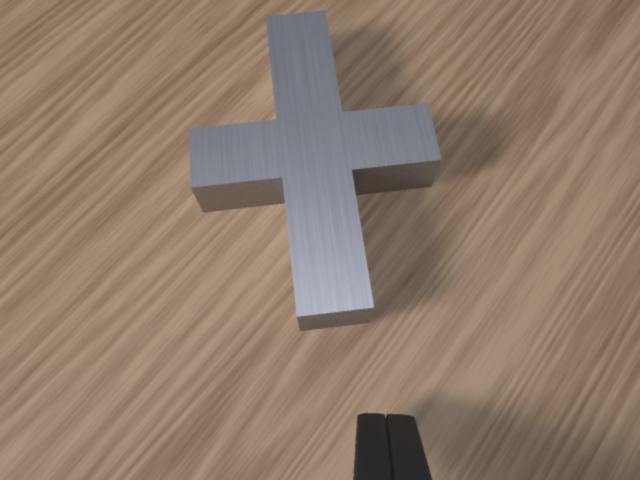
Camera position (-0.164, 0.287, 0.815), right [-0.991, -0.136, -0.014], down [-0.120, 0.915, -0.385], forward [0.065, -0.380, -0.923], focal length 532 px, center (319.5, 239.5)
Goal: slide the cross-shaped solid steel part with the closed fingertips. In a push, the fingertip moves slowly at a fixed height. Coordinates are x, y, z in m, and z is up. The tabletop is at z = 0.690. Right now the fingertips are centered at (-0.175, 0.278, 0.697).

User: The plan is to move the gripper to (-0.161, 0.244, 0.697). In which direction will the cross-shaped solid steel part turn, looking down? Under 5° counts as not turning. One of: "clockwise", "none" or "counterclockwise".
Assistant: none
